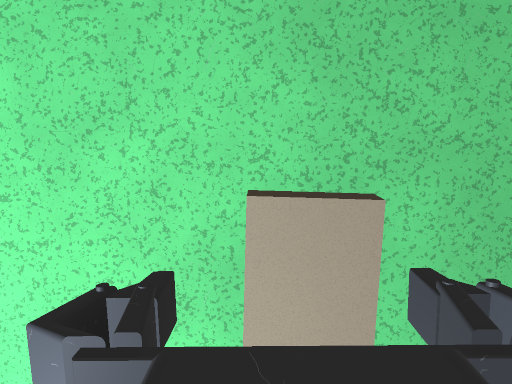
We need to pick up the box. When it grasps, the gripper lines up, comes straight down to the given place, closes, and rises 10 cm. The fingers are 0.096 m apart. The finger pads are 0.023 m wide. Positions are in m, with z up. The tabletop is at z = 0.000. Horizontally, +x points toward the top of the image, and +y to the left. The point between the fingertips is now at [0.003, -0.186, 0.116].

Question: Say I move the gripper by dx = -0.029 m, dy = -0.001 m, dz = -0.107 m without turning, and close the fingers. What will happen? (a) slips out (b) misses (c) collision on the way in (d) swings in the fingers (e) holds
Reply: c

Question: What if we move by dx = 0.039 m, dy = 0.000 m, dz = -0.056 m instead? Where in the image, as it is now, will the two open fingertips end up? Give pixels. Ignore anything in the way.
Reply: [196, 186] and [374, 183]

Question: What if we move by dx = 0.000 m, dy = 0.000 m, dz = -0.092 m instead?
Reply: [207, 237] and [355, 235]
